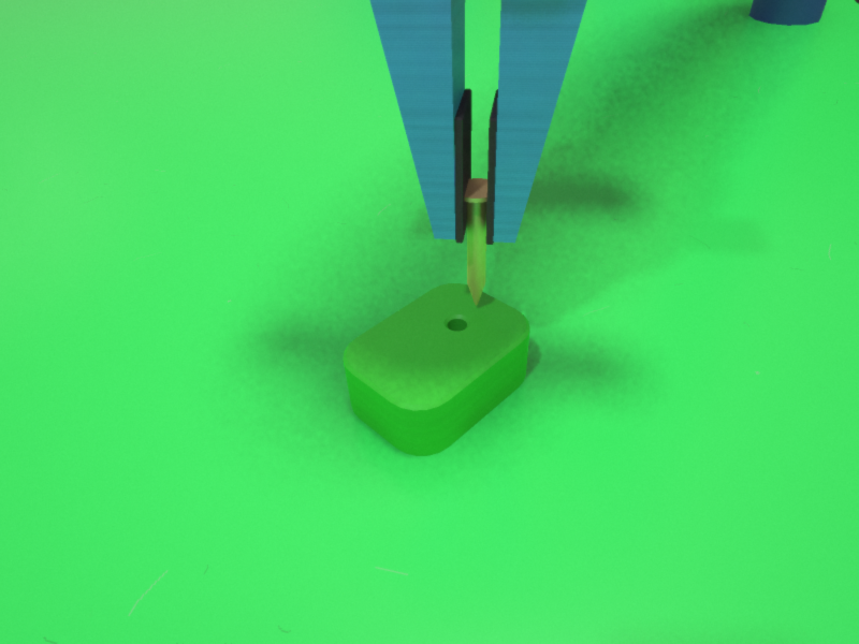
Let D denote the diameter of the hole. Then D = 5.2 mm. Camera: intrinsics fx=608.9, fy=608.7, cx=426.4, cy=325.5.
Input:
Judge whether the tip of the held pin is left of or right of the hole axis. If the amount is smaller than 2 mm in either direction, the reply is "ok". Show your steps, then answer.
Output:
Leading end at (476, 304), hole at (457, 322)
Gap along the axis ≈ 1.7 mm
Pushed straight in, it lands at (476, 309)
Its miss has a component of 19.0 px right
Scale that way ≈ 3.83 px/mm
Offset = 19.0 / 3.83 = 5.0 mm
So: Right
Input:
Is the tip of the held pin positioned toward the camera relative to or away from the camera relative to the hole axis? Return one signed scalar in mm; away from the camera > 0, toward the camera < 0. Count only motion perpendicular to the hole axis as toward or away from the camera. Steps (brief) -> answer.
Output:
Leading end at (476, 304), hole at (457, 322)
Gap along the axis ≈ 1.7 mm
Pushed straight in, it lands at (476, 309)
Its miss has a component of 13.2 px away from the camera
Scale that way ≈ 2.42 px/mm
Offset = 13.2 / 2.42 = 5.5 mm
So: 5.5
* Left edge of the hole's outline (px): (447, 322)
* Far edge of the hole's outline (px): (457, 316)
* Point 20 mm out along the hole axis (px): (456, 257)
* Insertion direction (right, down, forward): [0.04, 0.76, 0.64]
